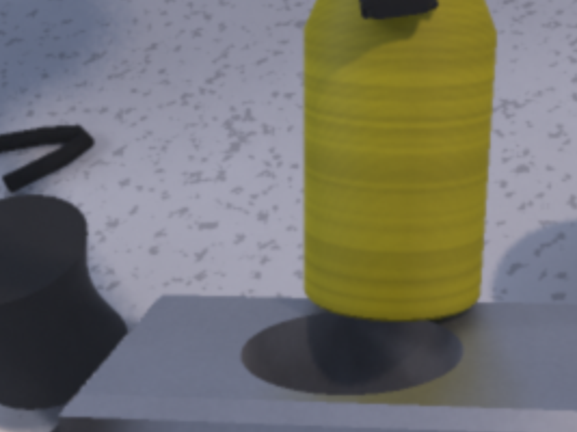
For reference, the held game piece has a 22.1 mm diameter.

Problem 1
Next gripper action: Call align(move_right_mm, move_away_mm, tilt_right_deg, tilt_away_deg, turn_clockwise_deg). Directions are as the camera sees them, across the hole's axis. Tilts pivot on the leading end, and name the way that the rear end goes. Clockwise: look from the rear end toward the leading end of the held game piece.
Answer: align(-4.9, -15.6, -2, -1, 0)
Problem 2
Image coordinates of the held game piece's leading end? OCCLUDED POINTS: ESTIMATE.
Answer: (392, 293)
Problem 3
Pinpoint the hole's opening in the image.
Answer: (352, 349)
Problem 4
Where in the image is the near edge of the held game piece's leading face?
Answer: (394, 321)
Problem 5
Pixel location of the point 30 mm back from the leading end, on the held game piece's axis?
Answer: (399, 44)
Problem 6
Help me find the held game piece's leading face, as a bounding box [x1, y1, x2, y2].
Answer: [308, 268, 475, 321]
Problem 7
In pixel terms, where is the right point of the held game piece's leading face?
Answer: (475, 295)
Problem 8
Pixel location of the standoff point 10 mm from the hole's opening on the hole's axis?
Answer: (349, 265)
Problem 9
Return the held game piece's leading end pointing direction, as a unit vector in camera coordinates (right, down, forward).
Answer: [-0.02, 0.91, 0.40]
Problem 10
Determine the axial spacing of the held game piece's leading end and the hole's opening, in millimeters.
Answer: 1.2 mm
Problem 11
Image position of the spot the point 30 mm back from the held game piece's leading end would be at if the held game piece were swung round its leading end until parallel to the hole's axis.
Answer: (389, 45)
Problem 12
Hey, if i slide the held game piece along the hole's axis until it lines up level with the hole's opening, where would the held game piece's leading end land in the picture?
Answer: (392, 302)
